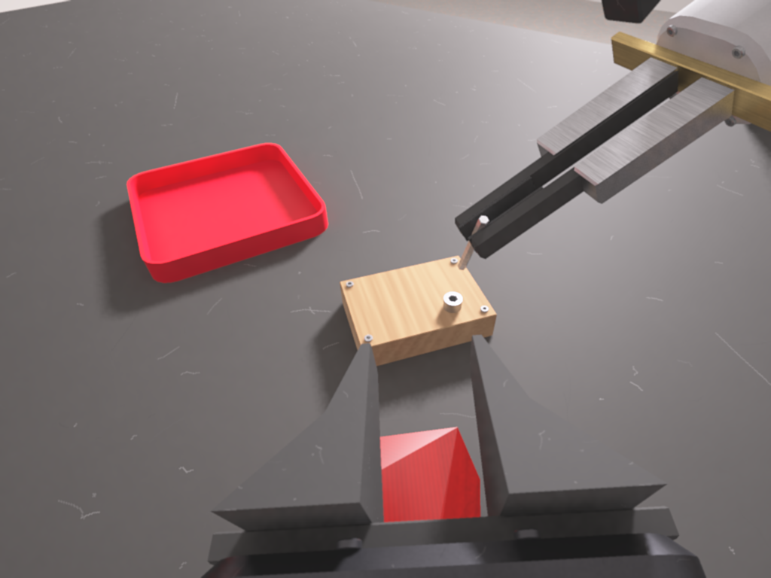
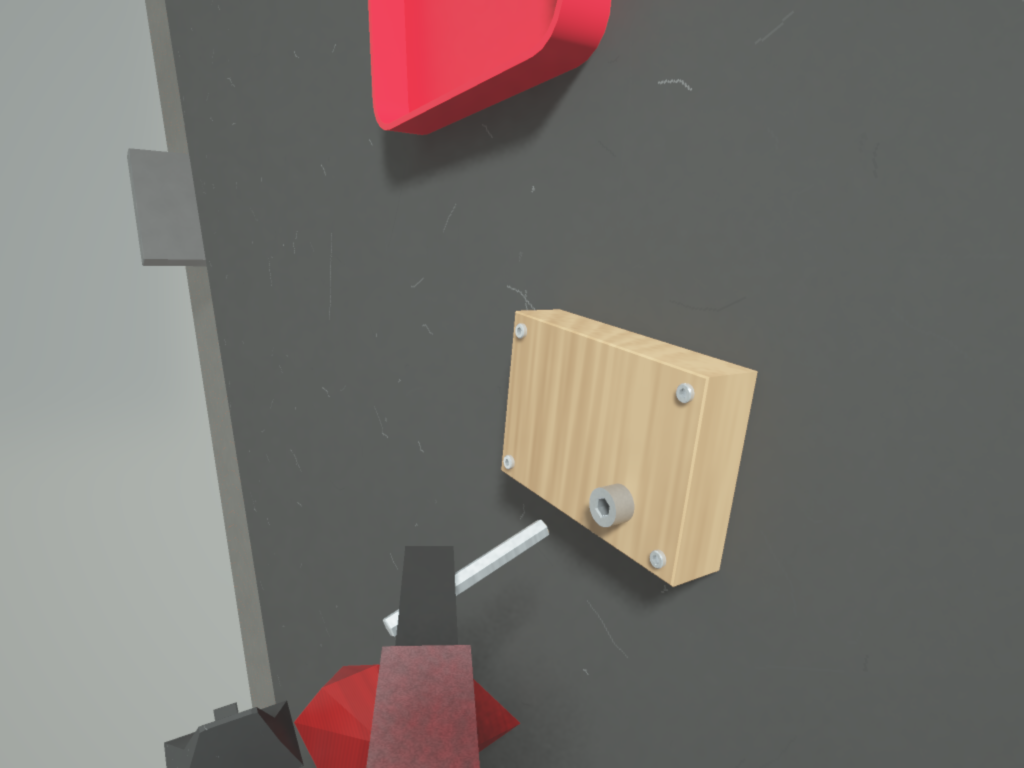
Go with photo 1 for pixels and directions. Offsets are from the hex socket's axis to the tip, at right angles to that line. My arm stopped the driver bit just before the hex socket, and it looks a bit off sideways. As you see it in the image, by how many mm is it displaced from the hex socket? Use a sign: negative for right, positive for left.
-2.8 mm
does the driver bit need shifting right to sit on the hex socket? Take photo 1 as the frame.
no
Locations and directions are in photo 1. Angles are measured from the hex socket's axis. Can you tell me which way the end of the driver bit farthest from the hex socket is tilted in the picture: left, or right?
Right
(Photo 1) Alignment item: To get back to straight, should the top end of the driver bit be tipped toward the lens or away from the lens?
The top end should be tipped 18° away from the lens.
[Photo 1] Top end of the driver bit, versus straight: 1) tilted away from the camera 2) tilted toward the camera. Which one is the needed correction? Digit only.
1
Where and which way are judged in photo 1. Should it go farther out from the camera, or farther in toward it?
Farther in toward the camera, 2.4 mm.
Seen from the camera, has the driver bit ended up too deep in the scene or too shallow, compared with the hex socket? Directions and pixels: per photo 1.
Too deep
